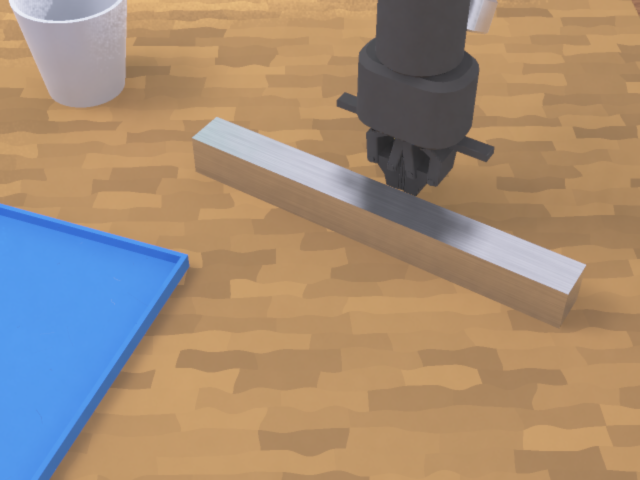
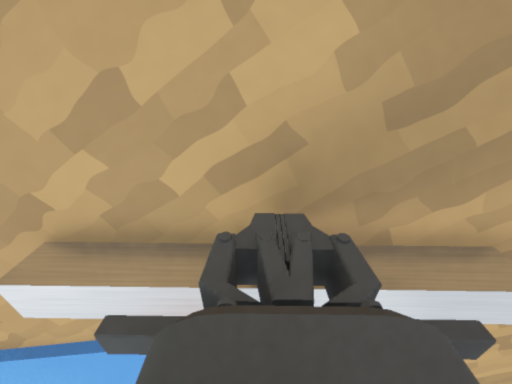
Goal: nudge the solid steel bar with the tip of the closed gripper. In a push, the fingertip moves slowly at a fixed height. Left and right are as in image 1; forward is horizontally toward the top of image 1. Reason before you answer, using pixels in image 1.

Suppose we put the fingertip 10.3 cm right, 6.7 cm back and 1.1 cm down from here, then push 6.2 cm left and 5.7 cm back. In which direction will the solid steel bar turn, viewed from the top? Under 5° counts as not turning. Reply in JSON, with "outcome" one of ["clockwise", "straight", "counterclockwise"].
Center of mass: [374, 214]
Path: [579, 265] to [491, 334]
Looking along the push, its line passes 11.3 cm left of the center of mass.
Pushing on the left turns it clockwise.
Answer: {"outcome": "clockwise"}
